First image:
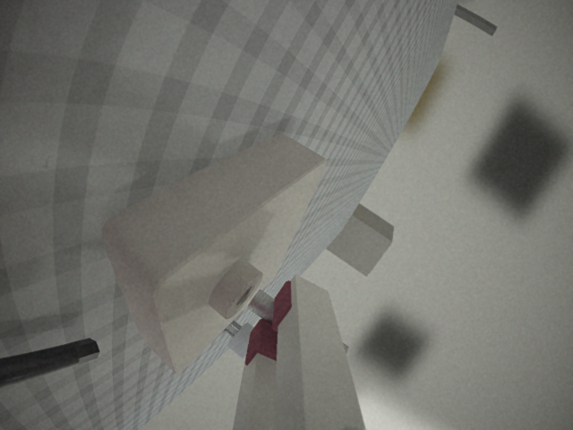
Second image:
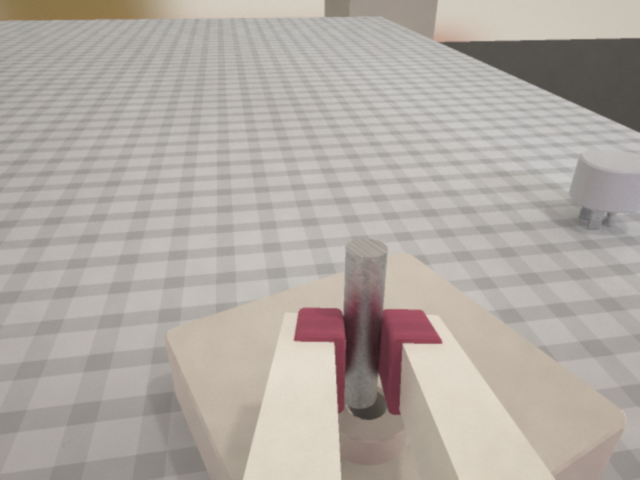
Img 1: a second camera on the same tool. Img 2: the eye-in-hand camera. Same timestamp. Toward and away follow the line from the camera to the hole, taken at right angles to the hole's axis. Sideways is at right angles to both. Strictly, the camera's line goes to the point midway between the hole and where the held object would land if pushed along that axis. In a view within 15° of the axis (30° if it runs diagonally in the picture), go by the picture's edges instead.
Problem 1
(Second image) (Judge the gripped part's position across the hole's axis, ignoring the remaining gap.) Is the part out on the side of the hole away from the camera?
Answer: No

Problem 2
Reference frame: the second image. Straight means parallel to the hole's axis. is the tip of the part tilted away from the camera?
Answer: no

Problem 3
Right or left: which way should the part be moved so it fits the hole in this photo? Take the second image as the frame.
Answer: right
